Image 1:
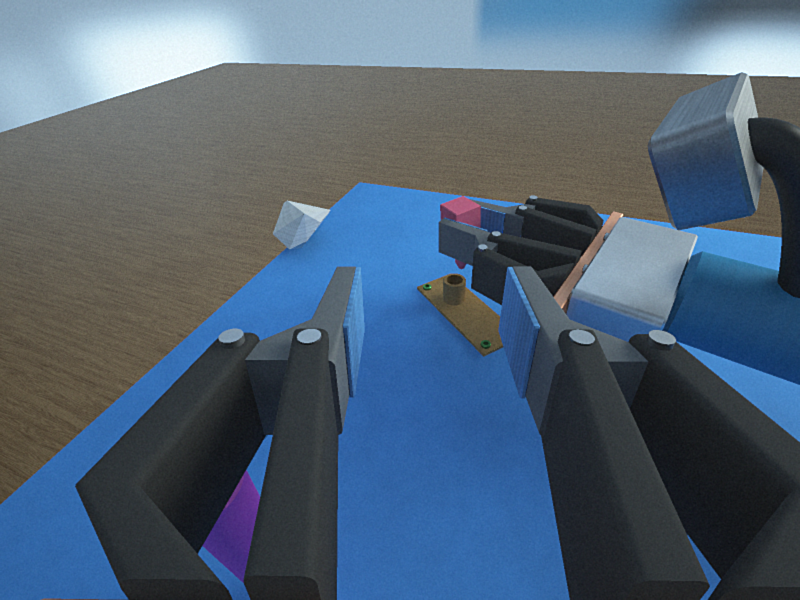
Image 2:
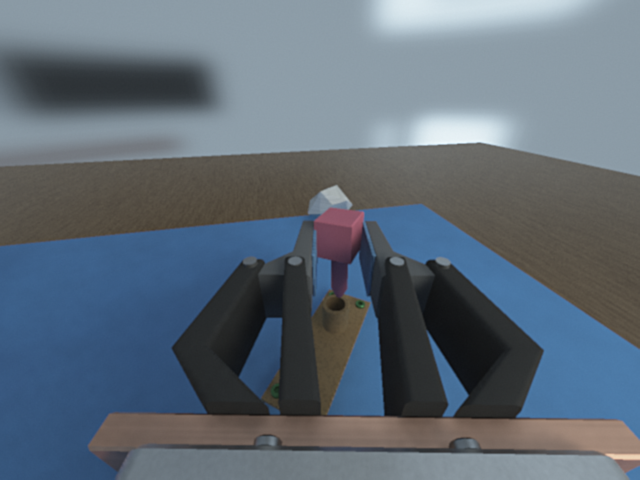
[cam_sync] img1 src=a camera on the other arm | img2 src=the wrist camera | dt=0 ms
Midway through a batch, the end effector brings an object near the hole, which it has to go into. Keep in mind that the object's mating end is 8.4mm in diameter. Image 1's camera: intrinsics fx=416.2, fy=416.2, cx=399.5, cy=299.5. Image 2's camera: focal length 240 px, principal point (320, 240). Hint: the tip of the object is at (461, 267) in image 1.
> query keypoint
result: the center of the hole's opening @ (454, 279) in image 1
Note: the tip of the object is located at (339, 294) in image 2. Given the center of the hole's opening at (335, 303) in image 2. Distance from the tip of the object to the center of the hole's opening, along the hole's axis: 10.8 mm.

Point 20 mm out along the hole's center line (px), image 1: (455, 254)
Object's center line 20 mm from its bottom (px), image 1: (460, 241)
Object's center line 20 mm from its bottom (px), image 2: (339, 263)
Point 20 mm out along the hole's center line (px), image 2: (336, 276)
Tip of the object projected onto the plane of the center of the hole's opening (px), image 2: (338, 309)
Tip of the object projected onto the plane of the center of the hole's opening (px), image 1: (461, 280)
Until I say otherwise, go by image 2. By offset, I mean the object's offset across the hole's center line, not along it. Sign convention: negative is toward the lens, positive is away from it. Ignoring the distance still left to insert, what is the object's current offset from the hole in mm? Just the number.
-4.0
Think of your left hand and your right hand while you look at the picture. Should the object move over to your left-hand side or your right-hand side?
It should move over to the left-hand side.
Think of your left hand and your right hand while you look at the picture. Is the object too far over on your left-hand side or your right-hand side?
It's too far over on the right-hand side.
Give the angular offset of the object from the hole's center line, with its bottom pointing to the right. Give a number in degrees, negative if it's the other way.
+2
